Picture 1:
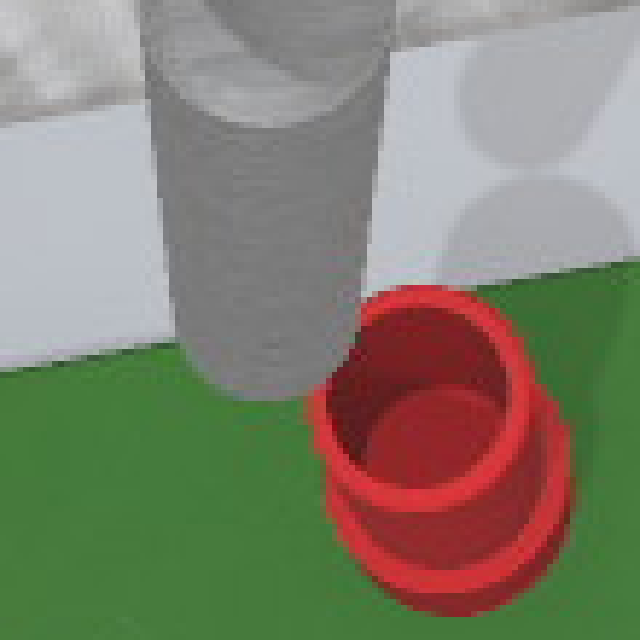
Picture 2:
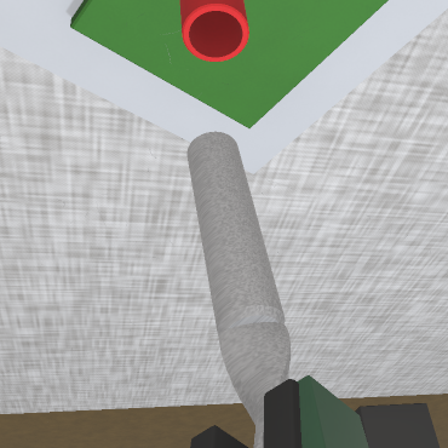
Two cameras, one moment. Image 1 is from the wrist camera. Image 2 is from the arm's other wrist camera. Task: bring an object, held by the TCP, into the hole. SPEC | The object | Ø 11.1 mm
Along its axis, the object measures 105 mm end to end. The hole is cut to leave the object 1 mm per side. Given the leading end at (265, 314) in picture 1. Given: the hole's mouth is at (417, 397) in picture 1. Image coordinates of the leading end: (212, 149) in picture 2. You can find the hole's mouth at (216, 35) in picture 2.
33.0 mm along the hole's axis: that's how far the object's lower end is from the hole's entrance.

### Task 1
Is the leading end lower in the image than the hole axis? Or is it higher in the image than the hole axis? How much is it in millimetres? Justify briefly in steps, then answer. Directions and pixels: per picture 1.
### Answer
Leading end at (265, 314), hole at (417, 397)
Gap along the axis ≈ 33.0 mm
Pushed straight in, it lands at (327, 427)
Its miss has a component of 27.9 px toward the bottom of the picture
Scale that way ≈ 13.97 px/mm
Offset = 27.9 / 13.97 = 2.0 mm
So: Lower, 2.0 mm
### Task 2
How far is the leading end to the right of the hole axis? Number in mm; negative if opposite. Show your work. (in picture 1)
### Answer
Leading end at (265, 314), hole at (417, 397)
Gap along the axis ≈ 33.0 mm
Pushed straight in, it lands at (327, 427)
Its miss has a component of 89.6 px to the left
Scale that way ≈ 13.88 px/mm
Offset = 89.6 / 13.88 = 6.5 mm
So: -6.5
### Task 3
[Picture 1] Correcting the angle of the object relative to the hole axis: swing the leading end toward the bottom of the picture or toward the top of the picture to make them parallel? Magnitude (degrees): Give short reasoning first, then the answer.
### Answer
Leading end at (265, 314)
30 mm back along its center line: (266, 134)
If it were straight, that would be at (182, 162)
The difference has a component of 27.2 px toward the top of the picture
At about 20.62 px/mm, that's 27.2 / 20.62 = 1.3 mm
Its back end leans asin(1.3 / 30) = 2° that way, so its leading end points toward the bottom of the picture
So: Up, 2°
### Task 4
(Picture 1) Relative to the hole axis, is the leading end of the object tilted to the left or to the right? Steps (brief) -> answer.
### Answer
Leading end at (265, 314)
30 mm back along its center line: (266, 134)
If it were straight, that would be at (182, 162)
The difference has a component of 83.0 px to the right
At about 20.32 px/mm, that's 83.0 / 20.32 = 4.1 mm
Its back end leans asin(4.1 / 30) = 8° that way, so its leading end points to the left
So: Left
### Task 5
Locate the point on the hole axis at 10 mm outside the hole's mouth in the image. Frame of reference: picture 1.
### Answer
(405, 365)
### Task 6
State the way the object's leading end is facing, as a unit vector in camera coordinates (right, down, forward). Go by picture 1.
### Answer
[0.00, 0.03, 1.00]
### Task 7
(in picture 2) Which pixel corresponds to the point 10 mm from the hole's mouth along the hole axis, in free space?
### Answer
(219, 60)
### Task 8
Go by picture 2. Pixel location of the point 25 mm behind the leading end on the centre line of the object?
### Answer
(230, 232)
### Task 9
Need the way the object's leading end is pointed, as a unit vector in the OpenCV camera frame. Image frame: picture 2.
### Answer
[-0.21, -0.71, 0.67]
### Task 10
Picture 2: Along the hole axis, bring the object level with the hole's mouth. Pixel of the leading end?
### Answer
(203, 55)
